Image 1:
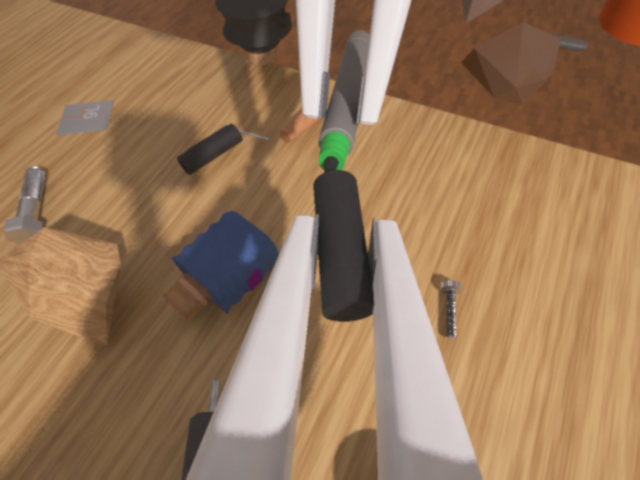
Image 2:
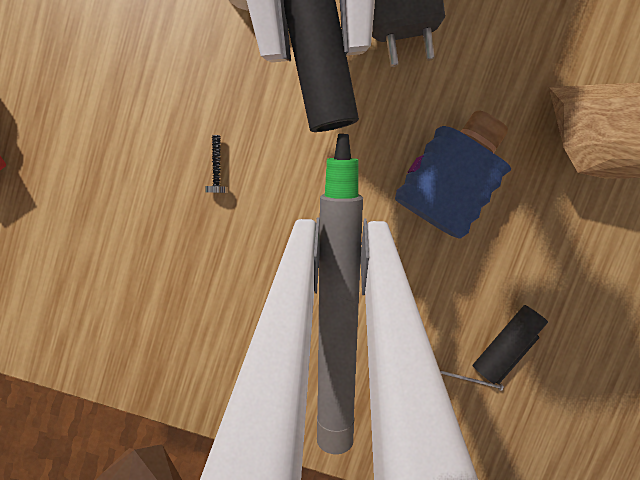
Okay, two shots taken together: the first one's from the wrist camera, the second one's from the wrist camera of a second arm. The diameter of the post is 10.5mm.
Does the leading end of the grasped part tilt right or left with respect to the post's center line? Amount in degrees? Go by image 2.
Right, 13.2°
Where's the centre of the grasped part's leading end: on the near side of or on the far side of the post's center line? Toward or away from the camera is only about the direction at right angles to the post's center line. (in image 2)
Far side
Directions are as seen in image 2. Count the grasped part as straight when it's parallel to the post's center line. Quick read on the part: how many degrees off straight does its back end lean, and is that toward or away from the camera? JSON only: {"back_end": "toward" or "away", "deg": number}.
{"back_end": "away", "deg": 9.6}
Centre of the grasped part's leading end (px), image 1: (335, 184)
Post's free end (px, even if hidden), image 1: (328, 175)
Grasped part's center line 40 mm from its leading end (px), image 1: (346, 292)
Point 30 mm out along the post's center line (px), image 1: (313, 239)
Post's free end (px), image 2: (343, 133)
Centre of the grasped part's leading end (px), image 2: (334, 125)
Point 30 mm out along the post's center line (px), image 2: (346, 20)
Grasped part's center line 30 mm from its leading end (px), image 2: (313, 21)
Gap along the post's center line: 2.2 mm
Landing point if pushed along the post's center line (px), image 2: (334, 133)
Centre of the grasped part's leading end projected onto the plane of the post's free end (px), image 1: (335, 180)
